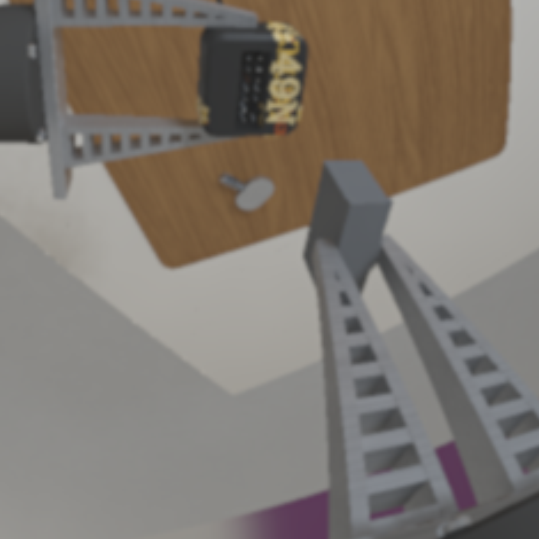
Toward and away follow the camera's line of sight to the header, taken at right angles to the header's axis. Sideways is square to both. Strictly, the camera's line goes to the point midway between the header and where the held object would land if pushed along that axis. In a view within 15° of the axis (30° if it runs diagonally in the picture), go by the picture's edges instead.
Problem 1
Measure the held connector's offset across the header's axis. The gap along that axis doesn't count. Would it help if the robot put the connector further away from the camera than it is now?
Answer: No
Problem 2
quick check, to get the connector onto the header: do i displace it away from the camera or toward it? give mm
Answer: toward the camera, 6 mm
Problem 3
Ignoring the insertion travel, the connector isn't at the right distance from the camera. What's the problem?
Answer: It's too far from the camera.
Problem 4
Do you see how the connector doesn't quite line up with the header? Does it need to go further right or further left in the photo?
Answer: It needs to go further left.
